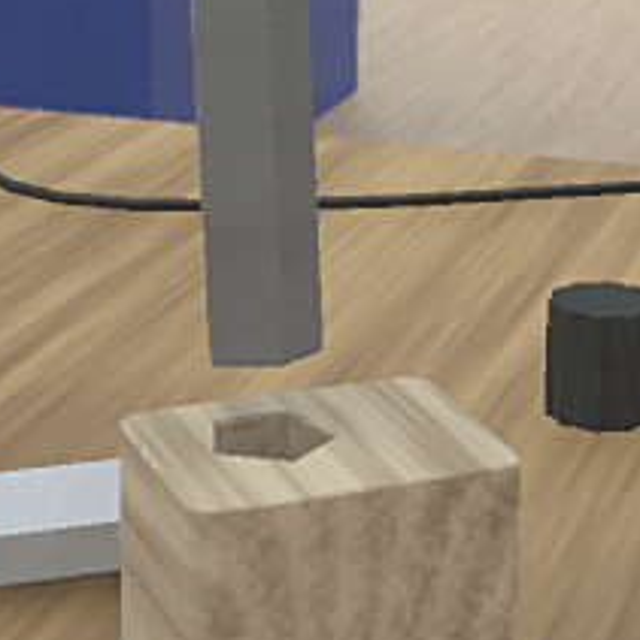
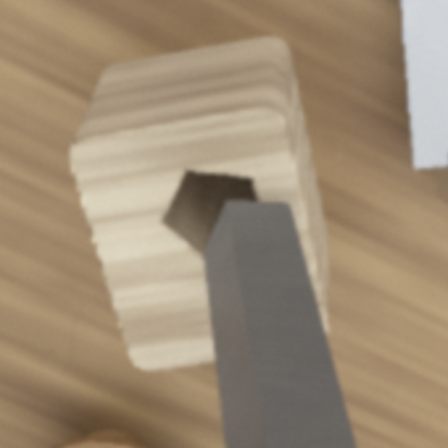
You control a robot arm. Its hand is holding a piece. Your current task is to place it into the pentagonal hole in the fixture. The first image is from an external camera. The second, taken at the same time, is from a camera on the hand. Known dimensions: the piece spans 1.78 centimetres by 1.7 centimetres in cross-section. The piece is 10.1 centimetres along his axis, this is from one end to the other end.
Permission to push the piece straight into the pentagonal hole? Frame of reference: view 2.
No. Swing the piece's tail end 7 degrees left and 3 degrees away from the camera, pivoting on its tip. Shift the piece 7.6 mm left and 1.1 mm away from the camera. Then push it straight in.
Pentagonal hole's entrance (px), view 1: (268,435)
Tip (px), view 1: (260,356)
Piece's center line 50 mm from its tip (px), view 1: (245,23)
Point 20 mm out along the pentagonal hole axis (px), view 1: (269,306)
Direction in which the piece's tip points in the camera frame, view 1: [0.04, 0.99, 0.10]
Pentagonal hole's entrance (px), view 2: (214,215)
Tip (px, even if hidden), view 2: (254,239)
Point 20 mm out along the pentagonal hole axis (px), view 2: (206,267)
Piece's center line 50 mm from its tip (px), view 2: (285,391)
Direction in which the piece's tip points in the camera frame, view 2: [-0.12, -0.47, 0.87]
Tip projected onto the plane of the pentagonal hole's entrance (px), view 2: (256,215)
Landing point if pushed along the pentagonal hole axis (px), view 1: (260,416)
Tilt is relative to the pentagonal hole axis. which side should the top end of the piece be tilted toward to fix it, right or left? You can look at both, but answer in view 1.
right
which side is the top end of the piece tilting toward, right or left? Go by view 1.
left
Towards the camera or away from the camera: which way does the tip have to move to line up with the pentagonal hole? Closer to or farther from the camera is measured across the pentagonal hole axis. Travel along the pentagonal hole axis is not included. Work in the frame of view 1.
Towards
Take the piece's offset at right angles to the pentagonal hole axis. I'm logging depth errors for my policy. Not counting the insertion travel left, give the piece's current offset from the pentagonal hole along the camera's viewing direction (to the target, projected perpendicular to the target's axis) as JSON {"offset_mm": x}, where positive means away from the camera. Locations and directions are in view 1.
{"offset_mm": 7.5}
